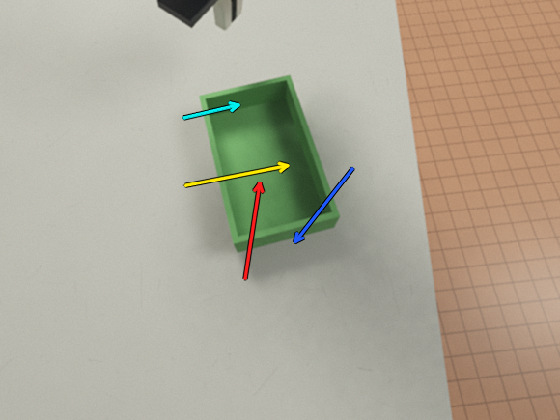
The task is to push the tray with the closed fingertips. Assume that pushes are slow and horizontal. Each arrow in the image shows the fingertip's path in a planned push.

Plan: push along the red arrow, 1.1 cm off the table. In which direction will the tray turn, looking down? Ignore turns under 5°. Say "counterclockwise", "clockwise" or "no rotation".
no rotation
